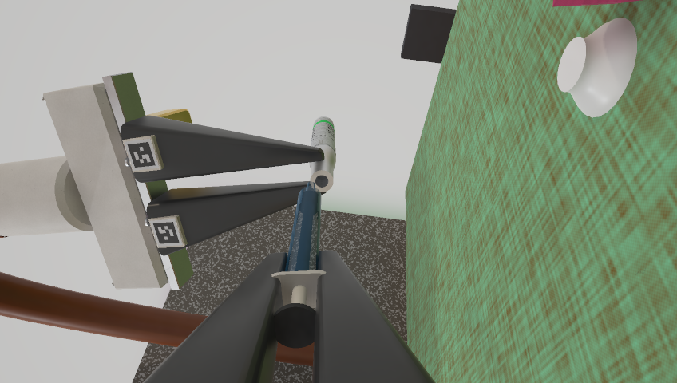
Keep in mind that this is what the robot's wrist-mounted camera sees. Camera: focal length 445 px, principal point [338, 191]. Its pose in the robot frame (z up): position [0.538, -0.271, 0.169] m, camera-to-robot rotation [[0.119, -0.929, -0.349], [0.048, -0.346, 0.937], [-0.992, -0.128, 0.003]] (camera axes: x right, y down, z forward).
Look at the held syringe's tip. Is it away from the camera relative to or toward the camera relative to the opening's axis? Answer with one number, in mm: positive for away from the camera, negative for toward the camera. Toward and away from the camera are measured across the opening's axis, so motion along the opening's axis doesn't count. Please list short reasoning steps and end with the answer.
Leading end at [311, 185], opening at [321, 181]
Gap along the axis ≈ 11.2 mm
Pushed straight in, it lands at [311, 177]
Its miss has a component of 3.5 px toward the camera
Scale that way ≈ 2.05 px/mm
Offset = 3.5 / 2.05 = 1.7 mm
Answer: -1.7

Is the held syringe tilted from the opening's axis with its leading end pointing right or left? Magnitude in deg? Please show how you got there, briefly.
Leading end at [311, 185]
50 mm back along its center line: [305, 234]
If it were straight, that would be at [306, 237]
The difference has a component of 0.3 px left
At about 3.04 px/mm, that's 0.3 / 3.04 = 0.1 mm
Its back end leans asin(0.1 / 50) = 0° that way
Answer: 0°

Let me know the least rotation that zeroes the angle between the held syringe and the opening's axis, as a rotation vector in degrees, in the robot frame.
[0, 0, -1]

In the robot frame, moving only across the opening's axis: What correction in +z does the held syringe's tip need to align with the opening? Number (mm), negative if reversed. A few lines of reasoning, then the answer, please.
Move right ≈ 4.6 mm, along [0.04, 0.07, -1.00]
Move away from the camera ≈ 1.7 mm, along [-1.00, 0.00, -0.04]
z: 4.6 × -1.0 + 1.7 × -0.04 = -4.7 mm
Answer: -4.7

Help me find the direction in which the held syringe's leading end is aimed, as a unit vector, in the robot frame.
[-0.02, 1.00, 0.07]

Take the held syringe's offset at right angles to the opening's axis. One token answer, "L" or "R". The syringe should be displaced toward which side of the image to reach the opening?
R

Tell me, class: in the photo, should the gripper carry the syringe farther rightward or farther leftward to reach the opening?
It should carry it farther rightward.

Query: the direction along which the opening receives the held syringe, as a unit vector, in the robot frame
[0.00, 1.00, 0.07]

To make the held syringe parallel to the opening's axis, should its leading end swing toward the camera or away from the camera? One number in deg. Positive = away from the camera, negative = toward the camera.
-1

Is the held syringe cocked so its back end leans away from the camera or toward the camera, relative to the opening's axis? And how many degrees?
1° toward

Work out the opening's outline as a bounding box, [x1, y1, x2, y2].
[315, 175, 328, 187]

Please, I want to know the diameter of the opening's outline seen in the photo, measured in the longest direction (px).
13

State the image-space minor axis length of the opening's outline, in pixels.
12

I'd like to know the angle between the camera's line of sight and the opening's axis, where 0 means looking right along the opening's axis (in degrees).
19

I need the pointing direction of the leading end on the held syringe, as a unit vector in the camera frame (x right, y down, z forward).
[-0.02, -0.34, 0.94]

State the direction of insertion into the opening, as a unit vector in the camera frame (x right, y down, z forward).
[-0.02, -0.35, 0.93]

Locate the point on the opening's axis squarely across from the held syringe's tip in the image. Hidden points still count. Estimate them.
[321, 189]
